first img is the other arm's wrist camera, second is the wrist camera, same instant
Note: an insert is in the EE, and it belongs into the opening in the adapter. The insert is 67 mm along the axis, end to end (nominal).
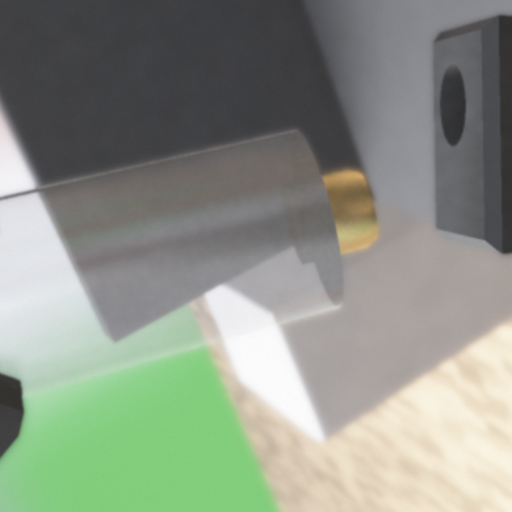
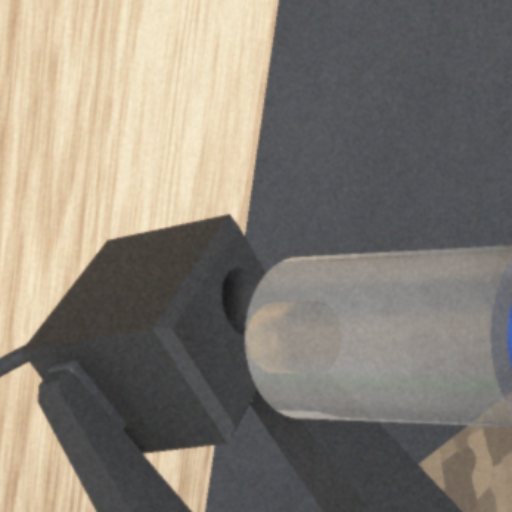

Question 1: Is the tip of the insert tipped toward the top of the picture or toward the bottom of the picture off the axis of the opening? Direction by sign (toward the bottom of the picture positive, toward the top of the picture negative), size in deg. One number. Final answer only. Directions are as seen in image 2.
-6.1
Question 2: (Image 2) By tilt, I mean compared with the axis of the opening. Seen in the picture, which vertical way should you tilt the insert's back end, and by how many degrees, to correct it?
Up, 6.1°
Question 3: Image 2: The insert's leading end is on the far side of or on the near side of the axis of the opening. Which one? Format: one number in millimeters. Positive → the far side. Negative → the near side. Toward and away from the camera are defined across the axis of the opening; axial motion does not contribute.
-11.7
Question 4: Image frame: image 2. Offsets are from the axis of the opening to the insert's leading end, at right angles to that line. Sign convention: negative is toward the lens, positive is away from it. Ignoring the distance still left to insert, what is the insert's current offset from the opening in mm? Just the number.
-11.7
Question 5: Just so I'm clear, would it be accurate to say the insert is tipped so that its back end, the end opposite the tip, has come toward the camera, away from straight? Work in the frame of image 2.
Yes
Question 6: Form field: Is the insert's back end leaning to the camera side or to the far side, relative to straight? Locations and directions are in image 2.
The back end leans 10.1° to the camera side.
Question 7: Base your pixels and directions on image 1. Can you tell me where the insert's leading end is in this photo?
(366, 205)
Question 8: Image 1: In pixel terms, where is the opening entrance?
(452, 105)
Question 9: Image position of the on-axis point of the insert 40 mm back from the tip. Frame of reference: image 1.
(48, 285)
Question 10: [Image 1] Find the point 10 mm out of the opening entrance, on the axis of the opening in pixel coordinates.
(380, 105)
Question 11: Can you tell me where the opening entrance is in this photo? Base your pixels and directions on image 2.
(242, 301)
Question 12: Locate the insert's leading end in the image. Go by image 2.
(268, 337)
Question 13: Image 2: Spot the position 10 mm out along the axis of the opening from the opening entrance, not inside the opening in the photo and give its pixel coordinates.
(293, 292)
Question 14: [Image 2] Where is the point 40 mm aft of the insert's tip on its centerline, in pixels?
(488, 336)
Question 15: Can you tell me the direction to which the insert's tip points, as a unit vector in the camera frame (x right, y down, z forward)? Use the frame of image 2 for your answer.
[-0.81, 0.01, 0.59]
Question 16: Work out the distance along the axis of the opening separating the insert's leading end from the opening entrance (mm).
11.7 mm
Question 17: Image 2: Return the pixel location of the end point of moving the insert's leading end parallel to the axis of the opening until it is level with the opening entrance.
(206, 347)
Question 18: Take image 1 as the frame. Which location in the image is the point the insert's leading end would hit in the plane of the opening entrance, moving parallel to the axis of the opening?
(450, 202)
